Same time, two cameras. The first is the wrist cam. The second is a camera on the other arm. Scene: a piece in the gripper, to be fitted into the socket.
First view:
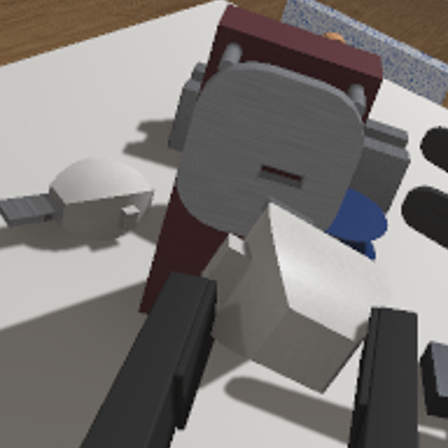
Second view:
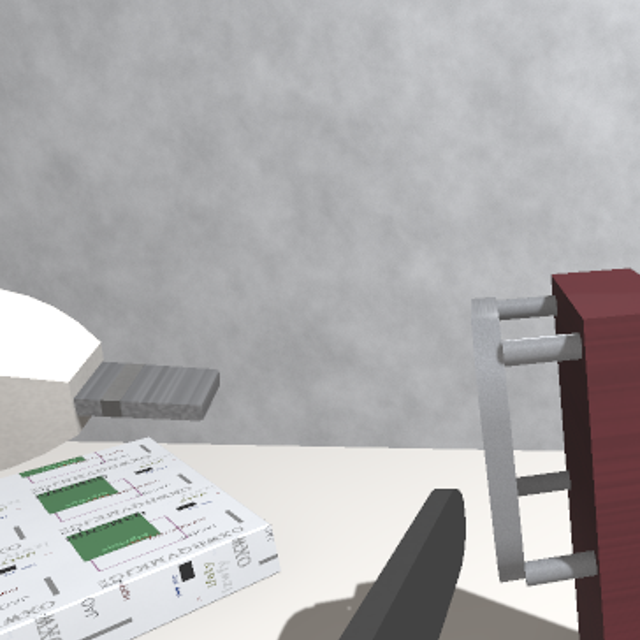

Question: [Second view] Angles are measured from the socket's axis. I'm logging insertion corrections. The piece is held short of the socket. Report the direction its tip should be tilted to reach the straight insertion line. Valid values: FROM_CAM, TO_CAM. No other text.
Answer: TO_CAM
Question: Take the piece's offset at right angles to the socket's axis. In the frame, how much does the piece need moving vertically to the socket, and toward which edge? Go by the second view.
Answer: 20.1 mm, toward the bottom edge
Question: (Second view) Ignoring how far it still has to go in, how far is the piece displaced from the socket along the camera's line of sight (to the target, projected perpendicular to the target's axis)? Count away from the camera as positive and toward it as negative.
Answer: -6.8 mm
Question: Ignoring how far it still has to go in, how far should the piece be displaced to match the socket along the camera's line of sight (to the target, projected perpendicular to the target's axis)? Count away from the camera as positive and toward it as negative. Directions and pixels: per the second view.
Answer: +6.8 mm
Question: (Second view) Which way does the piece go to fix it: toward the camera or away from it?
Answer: Away from the camera, 6.8 mm.
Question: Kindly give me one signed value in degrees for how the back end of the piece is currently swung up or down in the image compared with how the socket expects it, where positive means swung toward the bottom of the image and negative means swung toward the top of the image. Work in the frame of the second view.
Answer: -10.0°
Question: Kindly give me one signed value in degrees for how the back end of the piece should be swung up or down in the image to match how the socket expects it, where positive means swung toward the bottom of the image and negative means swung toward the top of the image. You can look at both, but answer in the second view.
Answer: +10.0°
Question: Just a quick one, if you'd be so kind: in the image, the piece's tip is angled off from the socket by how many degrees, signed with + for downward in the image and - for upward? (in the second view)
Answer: +10.0°
